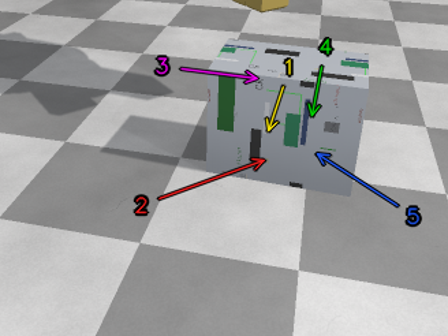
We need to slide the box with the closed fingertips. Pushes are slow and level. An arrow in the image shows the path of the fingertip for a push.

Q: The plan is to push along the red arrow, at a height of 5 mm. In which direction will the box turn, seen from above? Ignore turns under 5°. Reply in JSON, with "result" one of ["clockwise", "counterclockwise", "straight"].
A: {"result": "clockwise"}
